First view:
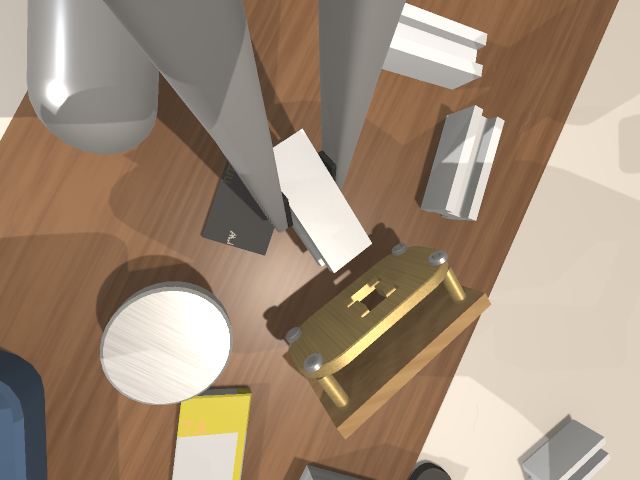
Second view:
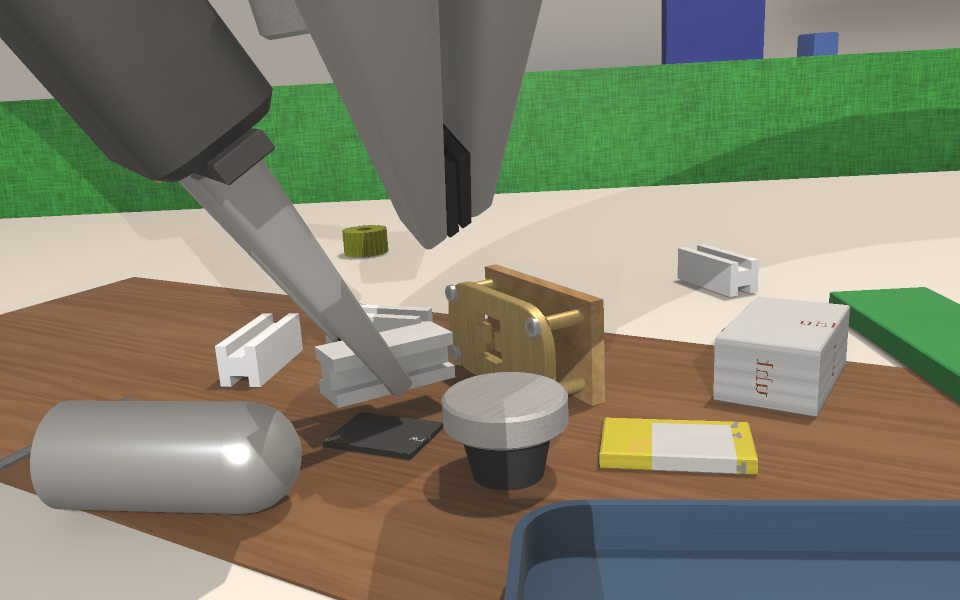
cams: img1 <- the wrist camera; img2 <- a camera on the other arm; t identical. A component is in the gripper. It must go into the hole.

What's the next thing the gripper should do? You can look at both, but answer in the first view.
It's lined up and straight, so guide it straight in.
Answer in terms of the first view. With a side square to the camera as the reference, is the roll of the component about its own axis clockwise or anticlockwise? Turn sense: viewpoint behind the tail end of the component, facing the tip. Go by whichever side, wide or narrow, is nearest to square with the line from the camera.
Anticlockwise
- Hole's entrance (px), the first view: (369, 295)
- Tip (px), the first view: (343, 254)
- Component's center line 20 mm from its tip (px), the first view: (313, 208)
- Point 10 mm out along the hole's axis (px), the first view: (356, 274)
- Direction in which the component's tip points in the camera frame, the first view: [0.53, 0.80, 0.27]
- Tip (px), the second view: (442, 348)
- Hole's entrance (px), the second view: (488, 338)
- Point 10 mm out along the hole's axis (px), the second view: (464, 343)
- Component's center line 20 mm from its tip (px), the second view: (391, 361)
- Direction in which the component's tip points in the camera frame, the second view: [0.86, -0.18, 0.48]
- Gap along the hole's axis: 19.3 mm
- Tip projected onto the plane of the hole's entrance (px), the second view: (488, 337)
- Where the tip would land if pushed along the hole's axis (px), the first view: (370, 295)
